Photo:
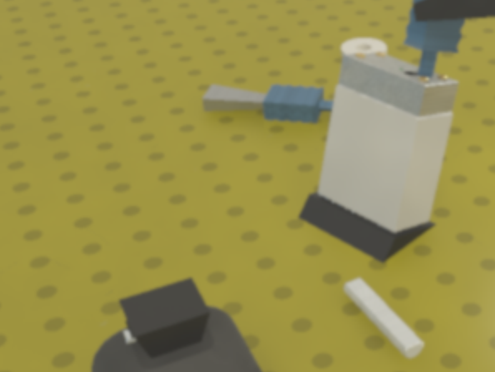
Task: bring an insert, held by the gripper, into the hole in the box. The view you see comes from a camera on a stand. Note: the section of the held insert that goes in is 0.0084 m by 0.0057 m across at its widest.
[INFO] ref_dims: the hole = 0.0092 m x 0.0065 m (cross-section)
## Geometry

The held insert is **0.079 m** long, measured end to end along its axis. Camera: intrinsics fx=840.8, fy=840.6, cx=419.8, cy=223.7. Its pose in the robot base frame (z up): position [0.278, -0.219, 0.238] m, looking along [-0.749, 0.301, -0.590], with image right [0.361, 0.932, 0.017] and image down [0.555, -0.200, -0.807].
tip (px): [424, 76]
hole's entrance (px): [411, 73]
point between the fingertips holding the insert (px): [432, 11]
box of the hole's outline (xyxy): [403, 71, 420, 75]
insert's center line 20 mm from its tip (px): [434, 31]
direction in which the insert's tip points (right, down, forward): [-0.20, 0.92, 0.34]
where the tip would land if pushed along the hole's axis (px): [424, 76]
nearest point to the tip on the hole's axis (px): [412, 73]
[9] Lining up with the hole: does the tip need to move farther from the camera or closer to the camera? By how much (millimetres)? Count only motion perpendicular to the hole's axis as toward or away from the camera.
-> Can't tell exactly from this view: probably between 10 mm closer and 4 mm farther. I'd look again from closer, or from another side.
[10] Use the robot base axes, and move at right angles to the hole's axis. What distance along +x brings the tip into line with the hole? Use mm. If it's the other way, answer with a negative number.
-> -3
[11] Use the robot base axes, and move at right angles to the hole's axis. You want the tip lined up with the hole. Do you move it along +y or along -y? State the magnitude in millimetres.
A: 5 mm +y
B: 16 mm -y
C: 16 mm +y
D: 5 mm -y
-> D
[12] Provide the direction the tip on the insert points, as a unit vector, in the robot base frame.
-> [0.18, -0.27, -0.94]
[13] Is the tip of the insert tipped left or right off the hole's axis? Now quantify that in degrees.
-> 0°
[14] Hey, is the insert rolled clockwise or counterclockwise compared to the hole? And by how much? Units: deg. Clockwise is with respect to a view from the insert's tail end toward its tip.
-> Can't tell exactly from this view: probably between 16° clockwise and 25° counterclockwise. I'd look again from closer, or from another side.
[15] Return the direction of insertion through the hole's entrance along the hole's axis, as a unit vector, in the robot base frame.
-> [0.15, -0.26, -0.96]
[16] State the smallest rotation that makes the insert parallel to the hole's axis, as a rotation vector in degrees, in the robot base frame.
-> [1, 2, 0]
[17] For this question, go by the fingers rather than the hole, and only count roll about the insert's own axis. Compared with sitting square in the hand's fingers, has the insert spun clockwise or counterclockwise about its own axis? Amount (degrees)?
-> Hard to tell from this view: probably between 44° clockwise and 3° clockwise. I'd look again from closer, or from another side.
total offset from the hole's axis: 6 mm
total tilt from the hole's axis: 2°
